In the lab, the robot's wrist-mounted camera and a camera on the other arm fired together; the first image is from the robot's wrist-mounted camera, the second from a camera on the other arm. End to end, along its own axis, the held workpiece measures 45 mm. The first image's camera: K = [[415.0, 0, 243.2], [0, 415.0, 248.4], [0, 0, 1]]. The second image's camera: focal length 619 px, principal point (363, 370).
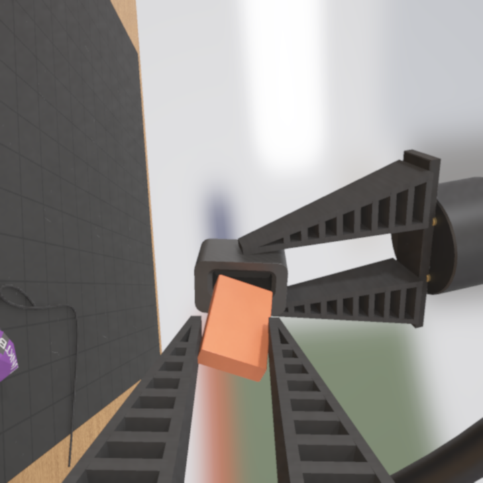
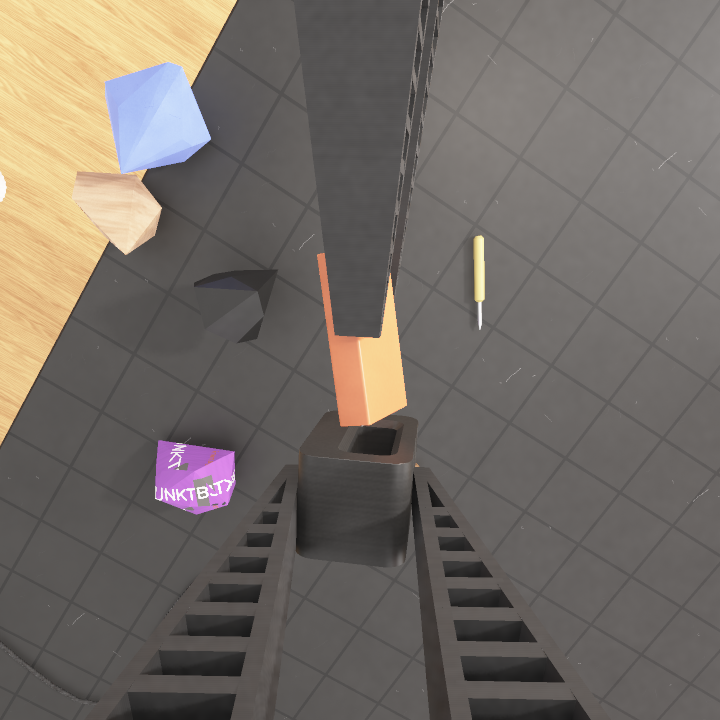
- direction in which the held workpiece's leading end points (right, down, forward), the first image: [0.10, -0.57, 0.81]
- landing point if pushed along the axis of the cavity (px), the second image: (374, 436)
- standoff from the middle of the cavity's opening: 6.0 mm

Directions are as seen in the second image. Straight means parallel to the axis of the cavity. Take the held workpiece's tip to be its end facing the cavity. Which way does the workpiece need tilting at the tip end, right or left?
Left
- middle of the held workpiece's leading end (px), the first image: (243, 289)

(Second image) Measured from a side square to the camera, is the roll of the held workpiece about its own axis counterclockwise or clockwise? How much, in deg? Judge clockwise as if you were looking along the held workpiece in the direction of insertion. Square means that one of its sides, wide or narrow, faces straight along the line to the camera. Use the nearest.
26° clockwise

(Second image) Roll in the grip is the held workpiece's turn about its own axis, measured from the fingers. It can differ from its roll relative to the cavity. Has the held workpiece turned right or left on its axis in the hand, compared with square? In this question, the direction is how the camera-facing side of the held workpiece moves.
left

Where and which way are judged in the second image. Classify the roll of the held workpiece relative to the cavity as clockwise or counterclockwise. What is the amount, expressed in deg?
18° clockwise

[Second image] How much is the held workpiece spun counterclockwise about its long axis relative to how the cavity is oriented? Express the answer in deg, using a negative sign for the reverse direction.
-18
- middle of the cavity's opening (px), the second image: (373, 435)

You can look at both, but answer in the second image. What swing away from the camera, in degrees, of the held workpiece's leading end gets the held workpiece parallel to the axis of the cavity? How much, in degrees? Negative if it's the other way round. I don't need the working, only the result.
5

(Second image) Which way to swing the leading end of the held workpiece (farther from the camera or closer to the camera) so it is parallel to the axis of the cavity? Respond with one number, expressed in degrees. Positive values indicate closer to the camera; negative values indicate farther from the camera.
-5
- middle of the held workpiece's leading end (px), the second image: (375, 415)

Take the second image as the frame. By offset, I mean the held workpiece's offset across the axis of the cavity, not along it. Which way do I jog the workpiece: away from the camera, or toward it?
away

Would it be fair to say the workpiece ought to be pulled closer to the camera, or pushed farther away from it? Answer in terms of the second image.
pushed
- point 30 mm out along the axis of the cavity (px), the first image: (239, 318)
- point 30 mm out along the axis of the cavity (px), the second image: (379, 330)
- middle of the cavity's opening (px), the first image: (241, 284)
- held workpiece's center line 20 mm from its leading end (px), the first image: (238, 319)
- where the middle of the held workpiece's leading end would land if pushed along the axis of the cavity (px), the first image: (243, 283)
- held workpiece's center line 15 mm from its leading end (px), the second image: (368, 362)
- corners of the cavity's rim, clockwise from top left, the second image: (359, 419), (397, 422), (389, 453), (344, 449)
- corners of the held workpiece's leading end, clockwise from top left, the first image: (219, 274), (272, 292), (266, 304), (213, 287)
